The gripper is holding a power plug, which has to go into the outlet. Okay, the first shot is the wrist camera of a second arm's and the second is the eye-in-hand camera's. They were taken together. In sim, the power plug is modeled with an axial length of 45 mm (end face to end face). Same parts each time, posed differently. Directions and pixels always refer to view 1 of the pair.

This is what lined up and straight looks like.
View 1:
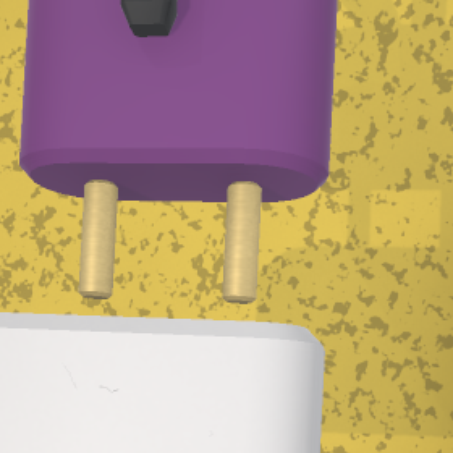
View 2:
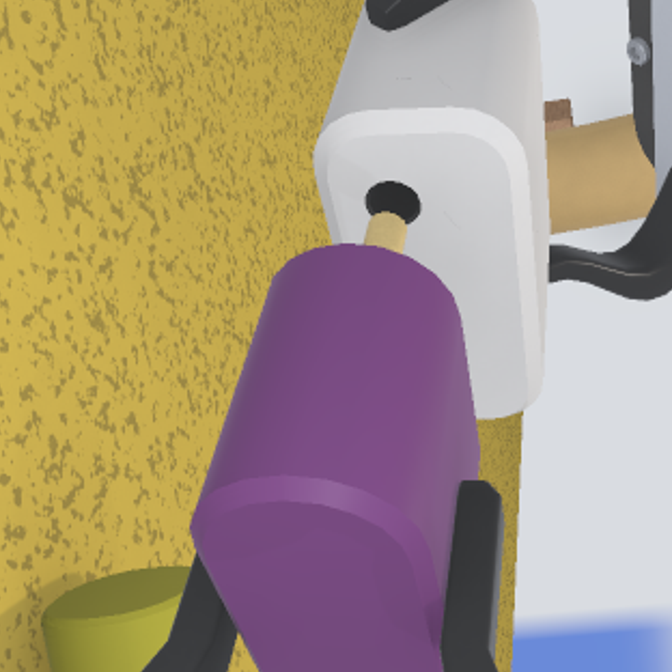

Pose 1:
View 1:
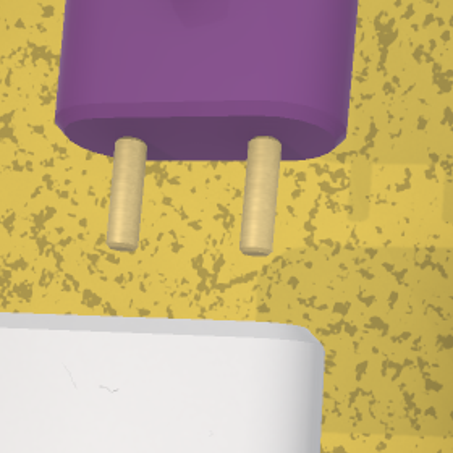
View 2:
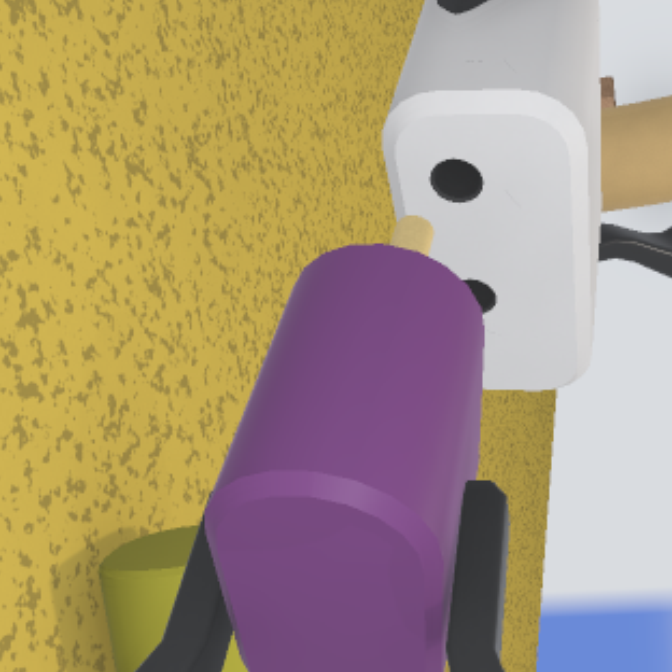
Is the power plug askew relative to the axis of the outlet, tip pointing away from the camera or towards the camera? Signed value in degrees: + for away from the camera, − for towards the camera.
0
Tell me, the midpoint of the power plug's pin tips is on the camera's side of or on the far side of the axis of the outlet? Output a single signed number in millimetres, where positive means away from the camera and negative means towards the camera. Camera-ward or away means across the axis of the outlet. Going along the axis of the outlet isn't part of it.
3.7

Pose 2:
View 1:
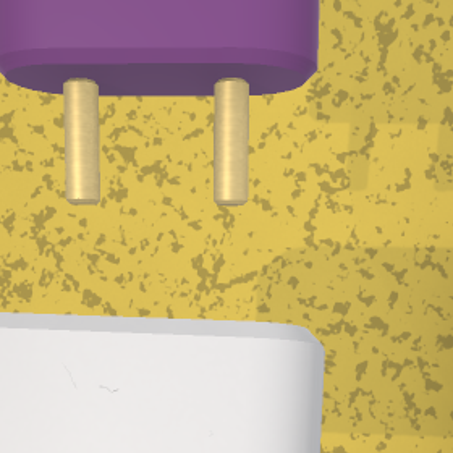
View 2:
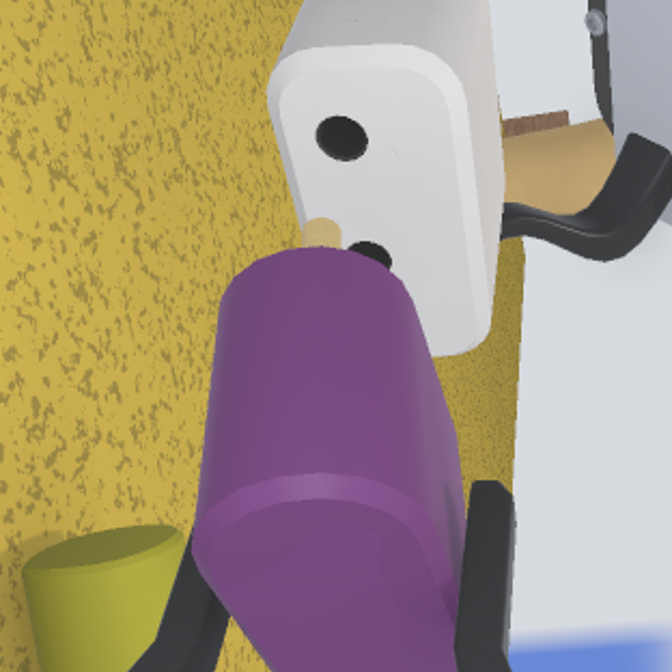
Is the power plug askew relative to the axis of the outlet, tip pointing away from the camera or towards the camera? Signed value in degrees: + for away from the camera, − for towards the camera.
10
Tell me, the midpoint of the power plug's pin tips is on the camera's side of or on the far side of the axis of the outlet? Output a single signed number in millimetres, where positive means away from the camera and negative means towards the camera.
-0.8

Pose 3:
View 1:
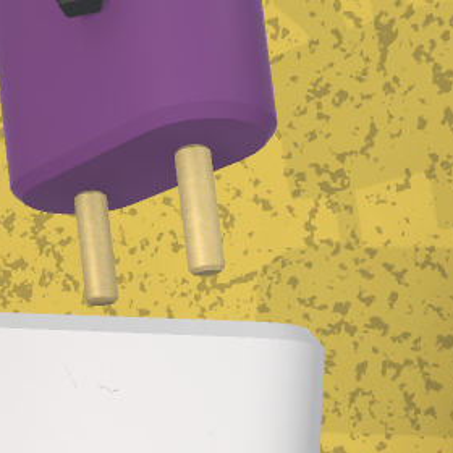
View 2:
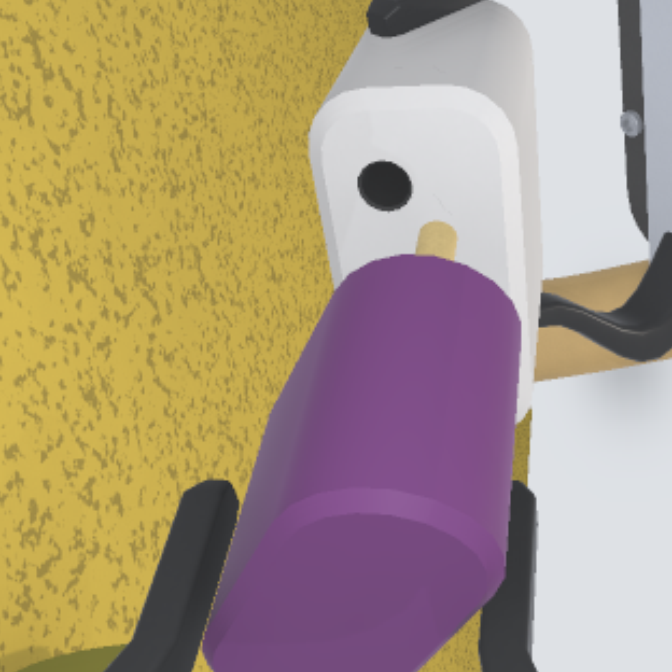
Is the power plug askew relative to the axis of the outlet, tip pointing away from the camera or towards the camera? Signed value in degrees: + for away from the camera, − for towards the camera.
-2
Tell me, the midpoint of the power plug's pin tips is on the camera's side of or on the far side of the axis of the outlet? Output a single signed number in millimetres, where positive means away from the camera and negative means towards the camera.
-1.5

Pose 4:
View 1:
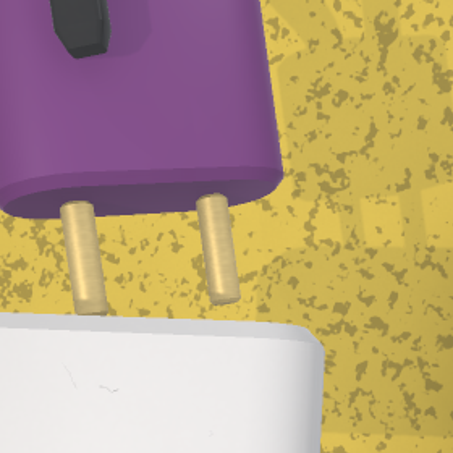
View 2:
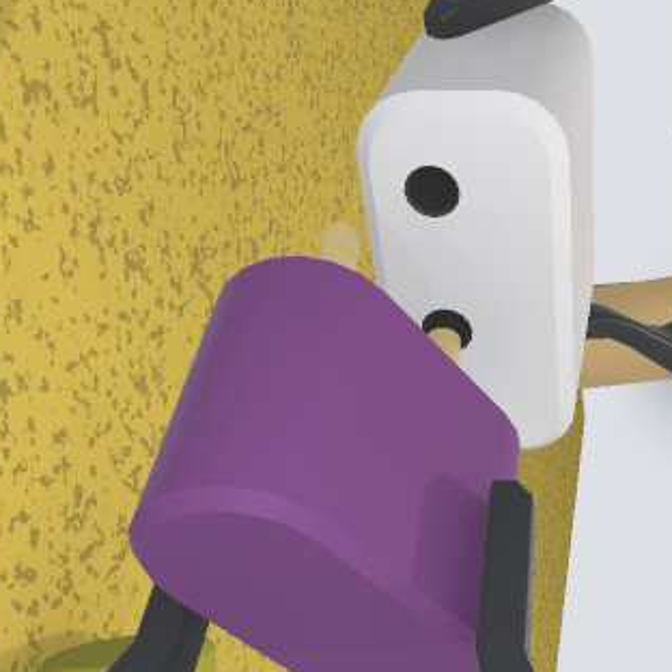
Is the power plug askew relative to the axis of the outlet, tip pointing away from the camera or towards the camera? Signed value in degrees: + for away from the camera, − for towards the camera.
2
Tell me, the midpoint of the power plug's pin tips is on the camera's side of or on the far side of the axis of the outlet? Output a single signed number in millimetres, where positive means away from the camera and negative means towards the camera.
5.1
